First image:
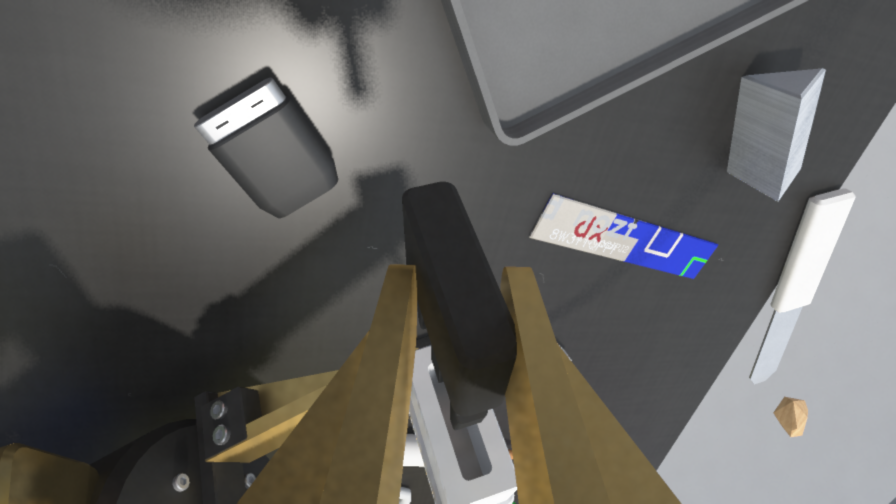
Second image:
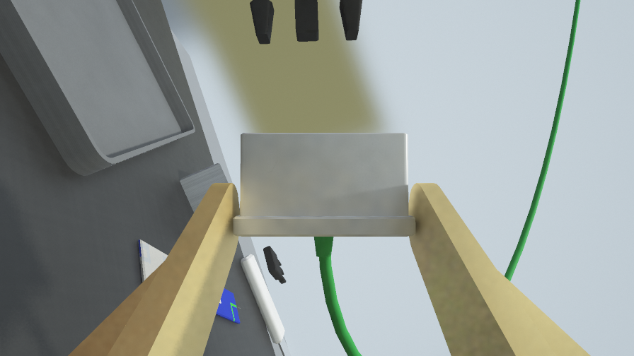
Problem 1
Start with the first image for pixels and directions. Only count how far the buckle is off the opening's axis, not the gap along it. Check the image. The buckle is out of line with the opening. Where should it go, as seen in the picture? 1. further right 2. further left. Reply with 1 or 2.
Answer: 1
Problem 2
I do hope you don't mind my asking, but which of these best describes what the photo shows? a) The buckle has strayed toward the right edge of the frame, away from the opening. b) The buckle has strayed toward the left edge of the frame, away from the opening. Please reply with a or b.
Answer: b
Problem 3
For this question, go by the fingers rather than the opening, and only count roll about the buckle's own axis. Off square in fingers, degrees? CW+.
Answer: -19°
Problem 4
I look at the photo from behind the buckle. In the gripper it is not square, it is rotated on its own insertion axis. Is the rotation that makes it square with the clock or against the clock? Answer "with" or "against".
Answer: with
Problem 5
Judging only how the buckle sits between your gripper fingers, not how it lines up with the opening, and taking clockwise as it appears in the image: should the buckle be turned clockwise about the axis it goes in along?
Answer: Yes
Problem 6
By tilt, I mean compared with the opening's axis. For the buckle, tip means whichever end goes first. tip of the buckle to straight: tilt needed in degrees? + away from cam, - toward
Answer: +2°
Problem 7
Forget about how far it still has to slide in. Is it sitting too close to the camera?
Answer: No
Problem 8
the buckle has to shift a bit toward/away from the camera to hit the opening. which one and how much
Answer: toward, 2.6 mm
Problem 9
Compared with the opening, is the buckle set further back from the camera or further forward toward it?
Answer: Further back
